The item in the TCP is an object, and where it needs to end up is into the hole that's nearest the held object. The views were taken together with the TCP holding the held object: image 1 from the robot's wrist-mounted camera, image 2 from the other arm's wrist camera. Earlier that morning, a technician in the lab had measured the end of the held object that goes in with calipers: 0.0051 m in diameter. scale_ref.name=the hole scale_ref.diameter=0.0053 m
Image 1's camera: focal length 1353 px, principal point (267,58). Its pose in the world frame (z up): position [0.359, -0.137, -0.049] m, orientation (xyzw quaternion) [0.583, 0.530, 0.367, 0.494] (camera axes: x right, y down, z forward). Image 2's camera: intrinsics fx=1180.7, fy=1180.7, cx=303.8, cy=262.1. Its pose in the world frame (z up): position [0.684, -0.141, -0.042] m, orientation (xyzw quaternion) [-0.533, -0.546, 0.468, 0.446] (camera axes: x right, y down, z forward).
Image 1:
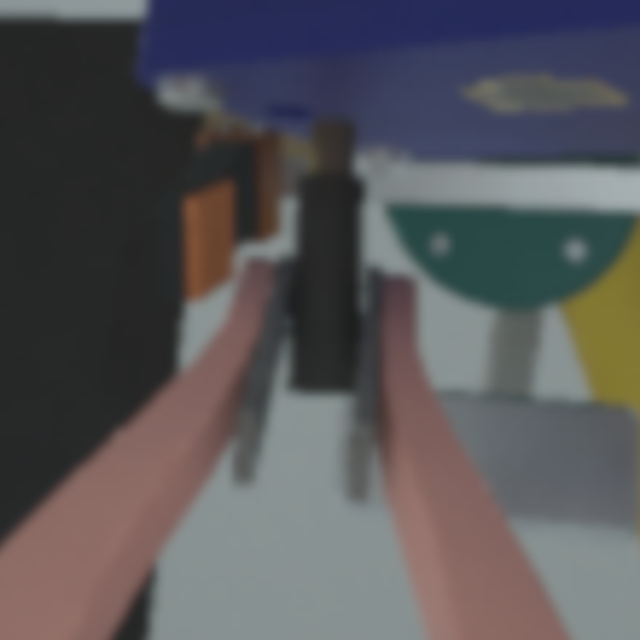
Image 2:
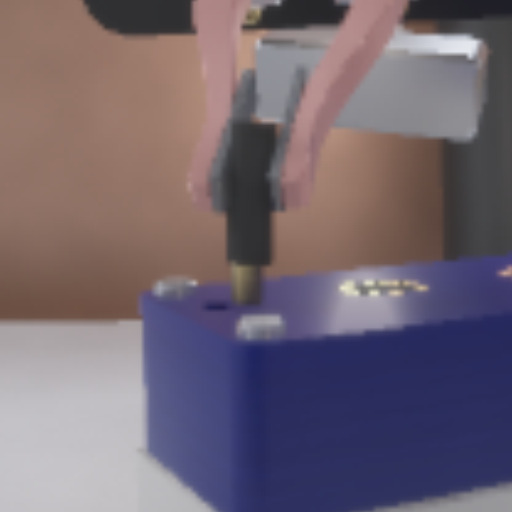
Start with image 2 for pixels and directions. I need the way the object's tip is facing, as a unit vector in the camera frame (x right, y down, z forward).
[-0.05, 1.00, 0.09]
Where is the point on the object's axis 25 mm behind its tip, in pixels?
(253,144)
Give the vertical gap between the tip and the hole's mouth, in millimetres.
0.7 mm
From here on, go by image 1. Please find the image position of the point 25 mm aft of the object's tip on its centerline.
(323,358)
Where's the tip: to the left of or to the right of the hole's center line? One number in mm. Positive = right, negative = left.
+4.9
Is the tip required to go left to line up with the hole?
yes
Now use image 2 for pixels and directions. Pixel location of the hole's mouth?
(218,305)
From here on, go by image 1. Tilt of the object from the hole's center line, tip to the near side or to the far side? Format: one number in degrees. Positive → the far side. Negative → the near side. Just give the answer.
+5
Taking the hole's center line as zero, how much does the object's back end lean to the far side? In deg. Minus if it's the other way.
-5
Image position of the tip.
(333,124)
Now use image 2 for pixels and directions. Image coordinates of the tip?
(247,302)
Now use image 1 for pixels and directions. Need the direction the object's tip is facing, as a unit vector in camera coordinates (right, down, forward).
[0.06, -0.94, 0.33]
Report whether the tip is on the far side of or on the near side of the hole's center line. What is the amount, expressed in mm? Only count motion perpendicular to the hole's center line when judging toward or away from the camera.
Hard to tell from this view: somewhere between 3.0 mm to the near side and 7.0 mm to the far side. I'd look again from closer, or from another side.
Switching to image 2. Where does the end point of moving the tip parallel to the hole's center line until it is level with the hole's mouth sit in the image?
(247,307)
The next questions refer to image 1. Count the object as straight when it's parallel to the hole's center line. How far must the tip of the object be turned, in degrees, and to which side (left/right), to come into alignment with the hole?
2 degrees, right
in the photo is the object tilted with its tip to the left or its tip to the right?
left
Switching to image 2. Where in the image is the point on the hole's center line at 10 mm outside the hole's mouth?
(216,243)
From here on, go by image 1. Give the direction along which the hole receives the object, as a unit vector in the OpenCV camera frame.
[0.10, -0.97, 0.24]
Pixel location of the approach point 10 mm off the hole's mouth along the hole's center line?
(280,204)
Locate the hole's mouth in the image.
(289,112)
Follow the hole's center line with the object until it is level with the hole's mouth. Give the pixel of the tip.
(334,117)
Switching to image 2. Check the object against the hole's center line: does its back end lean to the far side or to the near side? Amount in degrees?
far side, 4°
